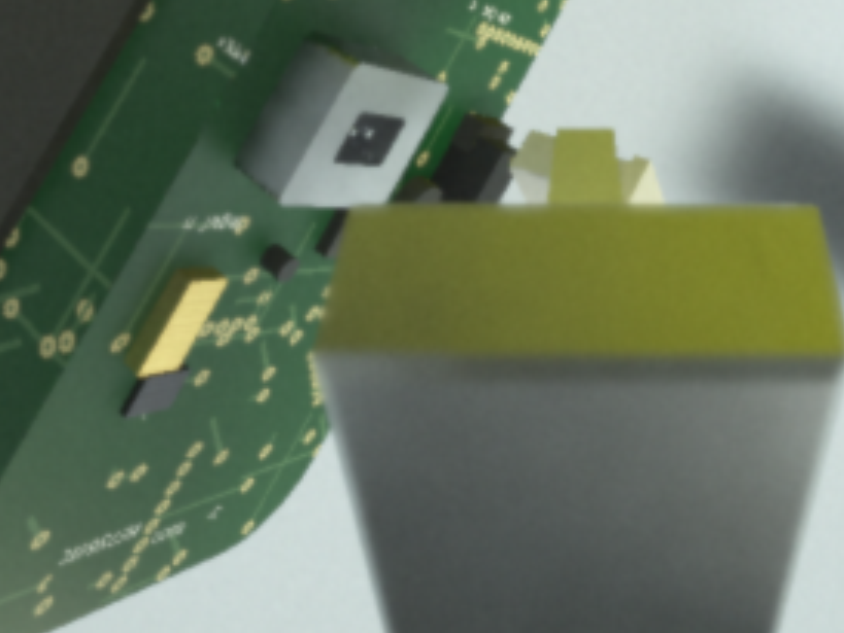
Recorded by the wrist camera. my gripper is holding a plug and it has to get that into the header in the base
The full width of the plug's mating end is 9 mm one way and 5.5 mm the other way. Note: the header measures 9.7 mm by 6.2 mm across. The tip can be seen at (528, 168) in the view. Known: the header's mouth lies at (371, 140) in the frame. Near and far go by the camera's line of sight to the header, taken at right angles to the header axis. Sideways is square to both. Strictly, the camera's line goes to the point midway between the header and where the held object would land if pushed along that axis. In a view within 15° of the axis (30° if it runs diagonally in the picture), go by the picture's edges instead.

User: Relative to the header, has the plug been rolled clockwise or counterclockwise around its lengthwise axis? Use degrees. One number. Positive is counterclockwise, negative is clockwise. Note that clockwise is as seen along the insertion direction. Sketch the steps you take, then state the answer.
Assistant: Across its tip, its midline runs from (517, 187) to (540, 149)
Matched to the header, that would run from (521, 191) to (535, 145)
So it's rolled about 30° clockwise
Answer: -30

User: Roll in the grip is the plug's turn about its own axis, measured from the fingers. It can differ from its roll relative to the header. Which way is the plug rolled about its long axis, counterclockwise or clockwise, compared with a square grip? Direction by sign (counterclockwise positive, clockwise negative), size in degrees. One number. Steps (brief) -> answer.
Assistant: Across its tip, its midline runs from (517, 187) to (540, 149)
Square in the fingers, that would run from (516, 183) to (541, 152)
So it's rolled about 13° counterclockwise
Answer: 13

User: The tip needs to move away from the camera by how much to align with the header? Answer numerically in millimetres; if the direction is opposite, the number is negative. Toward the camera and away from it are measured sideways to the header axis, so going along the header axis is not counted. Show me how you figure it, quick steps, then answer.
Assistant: Tip at (528, 168), header at (371, 140)
Gap along the axis ≈ 12.2 mm
Pushed straight in, it lands at (452, 117)
Its miss has a component of 53.1 px farther from the camera
Scale that way ≈ 4.09 px/mm
Offset = 53.1 / 4.09 = 13.0 mm
Answer: -13.0

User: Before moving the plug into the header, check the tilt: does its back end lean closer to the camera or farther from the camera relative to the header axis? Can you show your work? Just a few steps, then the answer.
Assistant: If it were straight, the plug would be seen about 68° from end-on
It's seen about 61° from end-on
Its back end leans 68 - 61 = 7° closer to the camera, so its tip points farther from the camera
Answer: closer

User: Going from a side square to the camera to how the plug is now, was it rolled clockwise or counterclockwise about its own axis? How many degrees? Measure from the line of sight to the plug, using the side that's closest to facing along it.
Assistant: 26° clockwise

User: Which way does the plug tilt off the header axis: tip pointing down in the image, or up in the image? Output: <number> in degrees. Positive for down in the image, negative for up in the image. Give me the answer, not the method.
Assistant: 12

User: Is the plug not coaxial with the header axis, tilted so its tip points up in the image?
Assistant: no

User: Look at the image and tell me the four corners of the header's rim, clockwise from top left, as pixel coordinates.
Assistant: (360, 110), (408, 119), (381, 167), (330, 163)

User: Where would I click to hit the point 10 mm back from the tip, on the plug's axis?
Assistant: (602, 193)

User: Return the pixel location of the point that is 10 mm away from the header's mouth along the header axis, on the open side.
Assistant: (438, 187)
